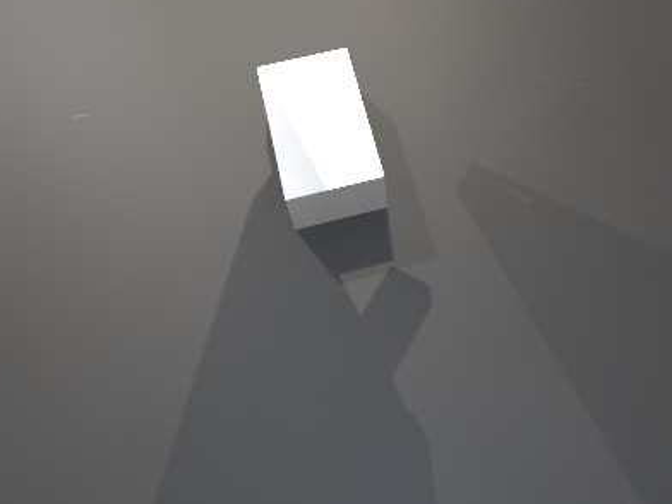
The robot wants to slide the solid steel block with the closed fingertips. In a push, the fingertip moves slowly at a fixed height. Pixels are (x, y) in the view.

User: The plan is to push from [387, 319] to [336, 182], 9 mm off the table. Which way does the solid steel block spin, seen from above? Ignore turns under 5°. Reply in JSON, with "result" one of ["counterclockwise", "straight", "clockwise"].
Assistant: {"result": "straight"}
